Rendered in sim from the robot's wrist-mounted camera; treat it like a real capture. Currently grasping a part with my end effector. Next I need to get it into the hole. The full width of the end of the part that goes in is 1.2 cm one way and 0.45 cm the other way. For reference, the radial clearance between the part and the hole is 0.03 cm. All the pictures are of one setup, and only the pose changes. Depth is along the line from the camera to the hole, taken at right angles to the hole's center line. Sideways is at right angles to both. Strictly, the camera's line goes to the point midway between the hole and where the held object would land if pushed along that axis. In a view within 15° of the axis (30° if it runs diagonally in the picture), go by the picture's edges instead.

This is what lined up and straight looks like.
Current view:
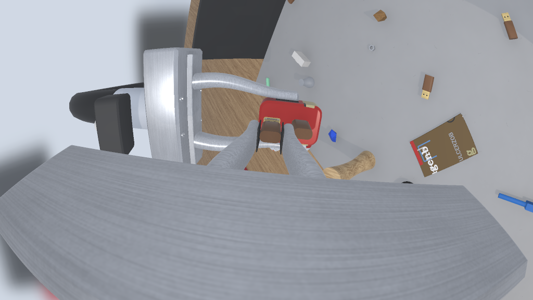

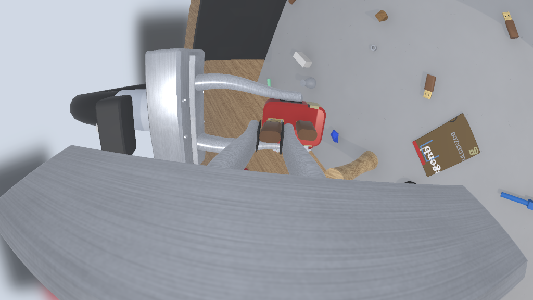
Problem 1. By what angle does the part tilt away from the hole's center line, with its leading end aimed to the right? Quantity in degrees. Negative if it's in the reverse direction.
+4
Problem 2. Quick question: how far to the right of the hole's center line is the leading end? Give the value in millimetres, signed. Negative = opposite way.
-1.5
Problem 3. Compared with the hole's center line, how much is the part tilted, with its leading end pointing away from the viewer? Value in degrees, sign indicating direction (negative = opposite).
0
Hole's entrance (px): [275, 122]

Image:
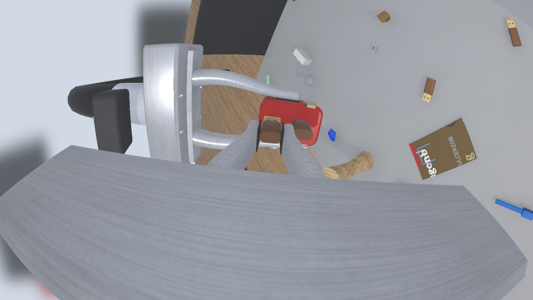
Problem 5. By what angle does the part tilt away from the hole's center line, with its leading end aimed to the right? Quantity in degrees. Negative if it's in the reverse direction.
0
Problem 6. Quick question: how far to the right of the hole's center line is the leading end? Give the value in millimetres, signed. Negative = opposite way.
0.0
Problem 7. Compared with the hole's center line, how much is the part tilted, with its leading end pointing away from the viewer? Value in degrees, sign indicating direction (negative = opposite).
-1
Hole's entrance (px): [271, 120]

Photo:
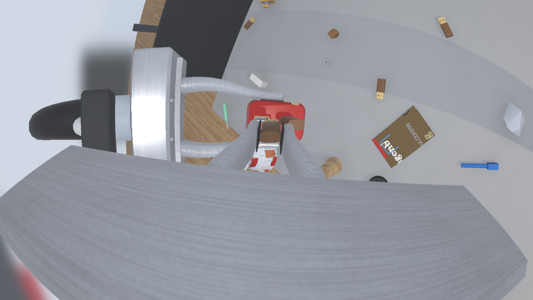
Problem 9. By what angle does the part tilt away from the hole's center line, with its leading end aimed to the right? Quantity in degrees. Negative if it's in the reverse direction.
+16
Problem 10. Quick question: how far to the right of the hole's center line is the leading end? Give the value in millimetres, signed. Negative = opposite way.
+6.0
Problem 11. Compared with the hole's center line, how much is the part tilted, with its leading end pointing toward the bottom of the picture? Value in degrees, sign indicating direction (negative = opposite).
-10
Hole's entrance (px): [261, 119]

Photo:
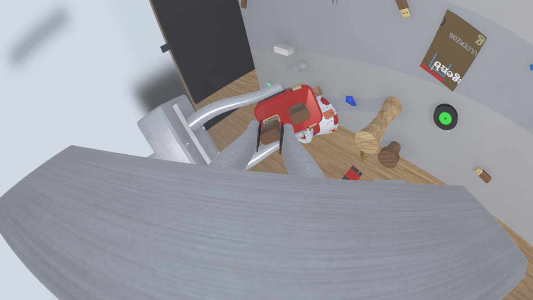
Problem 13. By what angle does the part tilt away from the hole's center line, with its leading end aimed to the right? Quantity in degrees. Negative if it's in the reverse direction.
0
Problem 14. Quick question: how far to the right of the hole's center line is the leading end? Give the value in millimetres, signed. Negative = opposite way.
+0.1
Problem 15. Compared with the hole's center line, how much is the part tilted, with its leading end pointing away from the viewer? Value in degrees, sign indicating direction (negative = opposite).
0
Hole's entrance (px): [271, 120]

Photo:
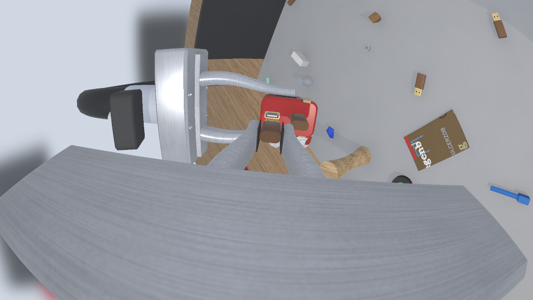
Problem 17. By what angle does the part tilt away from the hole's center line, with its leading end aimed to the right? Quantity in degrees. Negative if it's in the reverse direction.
0
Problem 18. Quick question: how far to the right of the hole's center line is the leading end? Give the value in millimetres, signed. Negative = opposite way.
+0.3
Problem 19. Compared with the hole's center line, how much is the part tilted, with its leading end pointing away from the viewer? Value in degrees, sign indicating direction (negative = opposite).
0
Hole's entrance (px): [272, 115]

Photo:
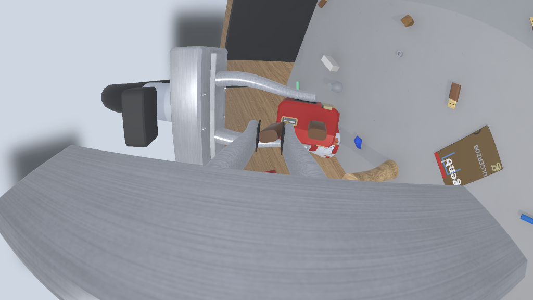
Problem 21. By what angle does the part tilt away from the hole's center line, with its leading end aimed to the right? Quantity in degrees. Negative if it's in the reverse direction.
+9
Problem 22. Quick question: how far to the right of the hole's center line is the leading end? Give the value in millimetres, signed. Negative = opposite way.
-3.8
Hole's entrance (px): [289, 120]
